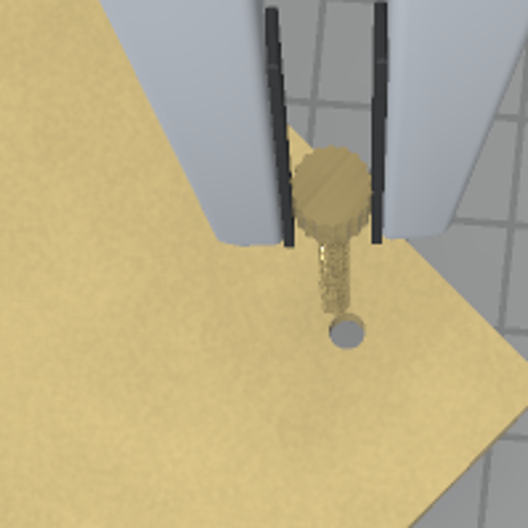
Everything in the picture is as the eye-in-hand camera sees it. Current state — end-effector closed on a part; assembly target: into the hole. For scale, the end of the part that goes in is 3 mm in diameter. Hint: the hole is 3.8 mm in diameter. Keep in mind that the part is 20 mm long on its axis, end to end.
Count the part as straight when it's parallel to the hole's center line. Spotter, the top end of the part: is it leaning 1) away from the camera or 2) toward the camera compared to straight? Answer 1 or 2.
1
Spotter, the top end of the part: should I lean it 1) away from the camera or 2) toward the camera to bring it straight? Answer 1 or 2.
2
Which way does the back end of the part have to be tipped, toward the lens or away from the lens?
Toward the lens
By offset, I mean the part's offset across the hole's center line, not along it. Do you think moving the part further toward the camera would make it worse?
No
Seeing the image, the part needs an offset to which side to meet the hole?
The right
